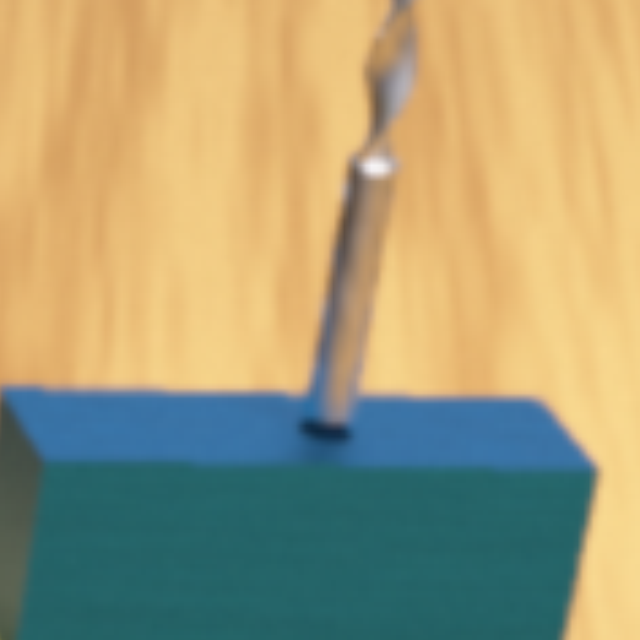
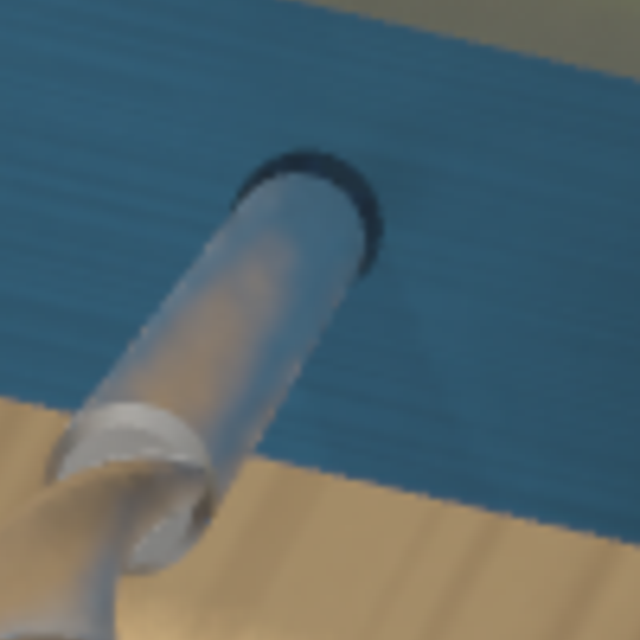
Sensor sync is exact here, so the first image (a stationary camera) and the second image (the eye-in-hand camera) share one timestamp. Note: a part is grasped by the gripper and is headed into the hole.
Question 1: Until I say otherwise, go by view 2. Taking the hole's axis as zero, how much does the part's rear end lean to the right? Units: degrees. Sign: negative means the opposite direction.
0
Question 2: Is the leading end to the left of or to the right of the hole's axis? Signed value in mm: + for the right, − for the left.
0.0
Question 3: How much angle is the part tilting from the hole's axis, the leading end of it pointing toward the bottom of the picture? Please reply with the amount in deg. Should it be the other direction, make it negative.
0
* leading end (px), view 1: (328, 417)
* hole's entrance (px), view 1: (325, 429)
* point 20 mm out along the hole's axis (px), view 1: (351, 290)
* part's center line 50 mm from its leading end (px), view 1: (392, 61)
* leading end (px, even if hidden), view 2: (298, 238)
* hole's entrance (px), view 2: (306, 227)
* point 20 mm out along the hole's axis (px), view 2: (224, 347)
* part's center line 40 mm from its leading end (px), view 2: (105, 525)
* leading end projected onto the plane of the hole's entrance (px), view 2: (305, 228)
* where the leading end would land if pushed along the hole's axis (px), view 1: (325, 429)
